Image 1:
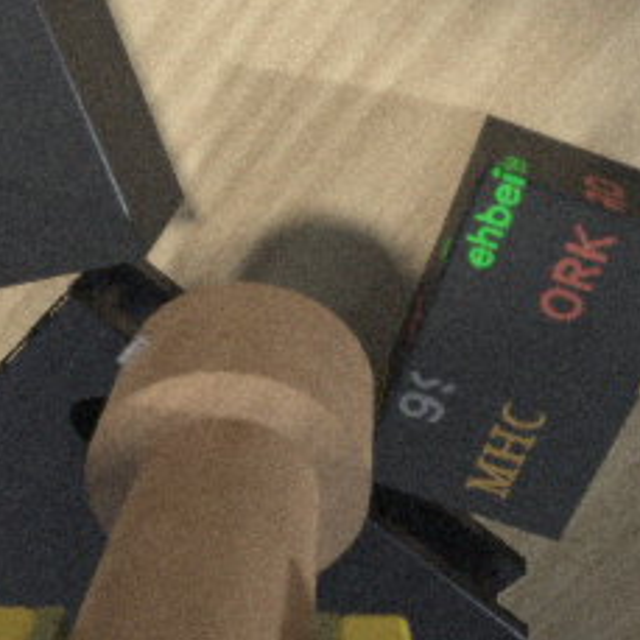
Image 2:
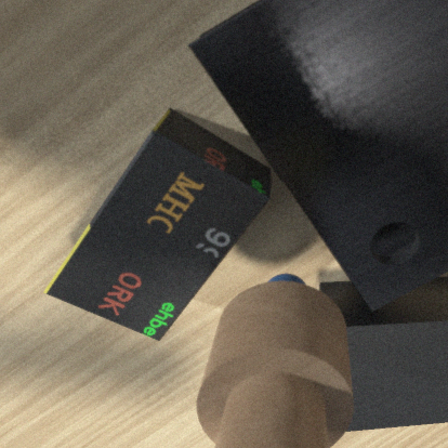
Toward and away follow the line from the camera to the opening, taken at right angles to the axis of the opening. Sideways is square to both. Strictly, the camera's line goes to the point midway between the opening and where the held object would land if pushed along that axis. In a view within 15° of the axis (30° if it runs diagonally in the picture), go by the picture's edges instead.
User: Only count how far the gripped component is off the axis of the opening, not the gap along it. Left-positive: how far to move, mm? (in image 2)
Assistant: -34.0 mm

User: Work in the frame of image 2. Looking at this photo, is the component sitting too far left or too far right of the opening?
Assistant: It's sitting too far left.

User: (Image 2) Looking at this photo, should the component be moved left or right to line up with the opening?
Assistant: It should be moved right.

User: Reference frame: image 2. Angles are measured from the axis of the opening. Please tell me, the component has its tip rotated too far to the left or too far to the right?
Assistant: Too far to the right.

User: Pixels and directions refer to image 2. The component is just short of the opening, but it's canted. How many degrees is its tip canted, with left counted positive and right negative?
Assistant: -5°

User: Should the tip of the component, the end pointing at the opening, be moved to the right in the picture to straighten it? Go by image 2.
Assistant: No

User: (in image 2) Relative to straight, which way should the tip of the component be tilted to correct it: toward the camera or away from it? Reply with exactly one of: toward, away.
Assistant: toward

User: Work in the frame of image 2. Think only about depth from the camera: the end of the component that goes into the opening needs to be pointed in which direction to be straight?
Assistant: Toward the camera

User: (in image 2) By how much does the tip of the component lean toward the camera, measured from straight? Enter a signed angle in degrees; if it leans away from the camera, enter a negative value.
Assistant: -3°

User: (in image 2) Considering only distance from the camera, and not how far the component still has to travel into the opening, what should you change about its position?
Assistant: Move it closer to the camera

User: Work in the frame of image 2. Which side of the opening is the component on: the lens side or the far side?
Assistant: the far side
